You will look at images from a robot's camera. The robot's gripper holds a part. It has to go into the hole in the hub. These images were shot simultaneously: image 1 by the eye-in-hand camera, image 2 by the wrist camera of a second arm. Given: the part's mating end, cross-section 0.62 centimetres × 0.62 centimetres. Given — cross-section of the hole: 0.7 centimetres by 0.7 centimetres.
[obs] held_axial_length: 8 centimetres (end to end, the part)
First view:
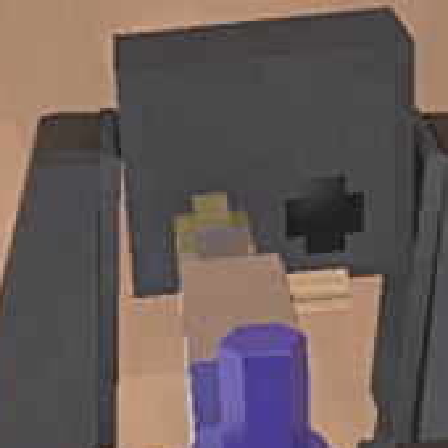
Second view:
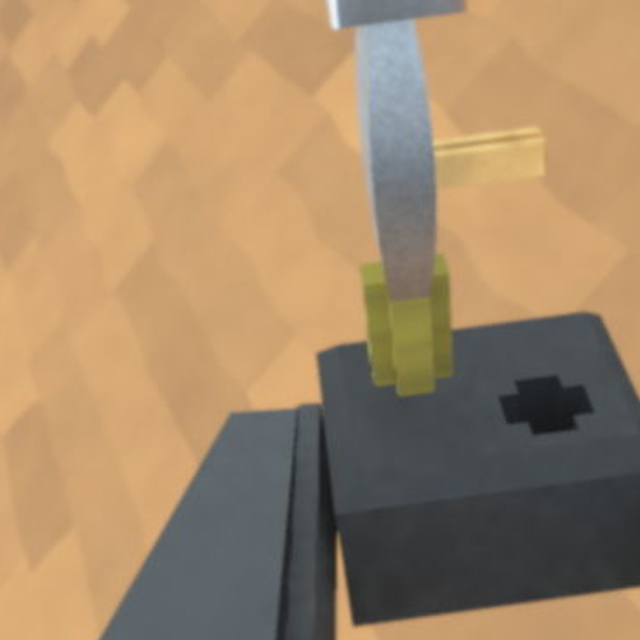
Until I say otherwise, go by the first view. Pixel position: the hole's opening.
(324,215)

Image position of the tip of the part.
(210,227)

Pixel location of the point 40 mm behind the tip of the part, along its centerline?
(246,428)

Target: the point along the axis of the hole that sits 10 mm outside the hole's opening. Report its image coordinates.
(338,254)

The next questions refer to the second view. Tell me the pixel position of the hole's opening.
(545,404)

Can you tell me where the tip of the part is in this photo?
(411,370)

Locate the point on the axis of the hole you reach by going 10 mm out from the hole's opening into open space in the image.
(550,299)

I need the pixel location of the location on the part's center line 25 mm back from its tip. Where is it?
(388,47)

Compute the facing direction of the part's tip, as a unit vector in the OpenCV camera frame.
[0.09, 0.71, 0.70]

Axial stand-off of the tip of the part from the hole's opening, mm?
4.1 mm

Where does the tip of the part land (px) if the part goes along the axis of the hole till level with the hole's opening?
(414,411)

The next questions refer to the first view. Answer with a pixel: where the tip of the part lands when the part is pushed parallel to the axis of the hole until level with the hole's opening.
(207,212)

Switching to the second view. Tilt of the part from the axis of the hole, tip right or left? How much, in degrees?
0°

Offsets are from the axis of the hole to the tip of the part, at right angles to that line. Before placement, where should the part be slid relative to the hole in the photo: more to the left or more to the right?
It should be slid more to the right.

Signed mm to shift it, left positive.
-10.6 mm
